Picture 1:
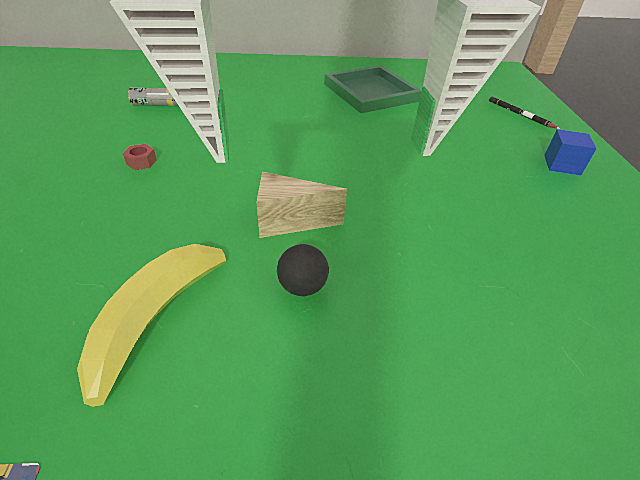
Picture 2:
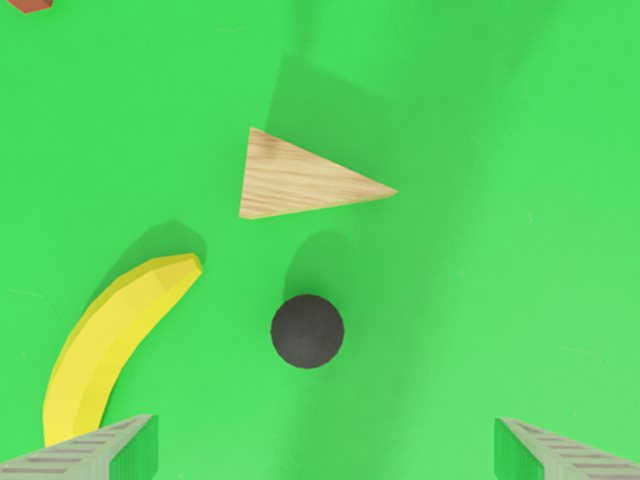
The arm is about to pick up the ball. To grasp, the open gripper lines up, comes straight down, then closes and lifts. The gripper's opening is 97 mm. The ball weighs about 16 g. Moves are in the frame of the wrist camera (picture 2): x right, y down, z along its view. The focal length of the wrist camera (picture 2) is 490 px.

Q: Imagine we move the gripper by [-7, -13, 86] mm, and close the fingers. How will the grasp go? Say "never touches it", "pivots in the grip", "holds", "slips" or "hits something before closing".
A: slips

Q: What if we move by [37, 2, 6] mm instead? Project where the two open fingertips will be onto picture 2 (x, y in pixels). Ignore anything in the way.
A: [288, 440] and [611, 443]

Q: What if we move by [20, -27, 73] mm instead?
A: [257, 312] and [479, 314]

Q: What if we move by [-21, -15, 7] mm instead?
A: [98, 384] and [417, 387]

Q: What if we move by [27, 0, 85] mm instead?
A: [276, 366] and [486, 368]

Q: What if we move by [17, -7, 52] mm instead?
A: [244, 369] and [489, 371]

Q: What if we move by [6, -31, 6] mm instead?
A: [184, 332] and [505, 334]

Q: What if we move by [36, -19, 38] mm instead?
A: [291, 348] and [556, 350]

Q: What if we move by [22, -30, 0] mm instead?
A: [233, 340] and [568, 342]
